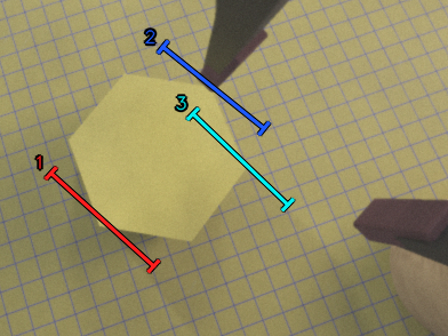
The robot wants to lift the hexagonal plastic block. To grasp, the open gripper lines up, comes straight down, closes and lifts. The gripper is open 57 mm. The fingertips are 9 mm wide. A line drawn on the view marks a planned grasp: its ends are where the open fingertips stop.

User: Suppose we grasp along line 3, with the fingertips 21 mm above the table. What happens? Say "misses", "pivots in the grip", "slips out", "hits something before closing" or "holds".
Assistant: hits something before closing
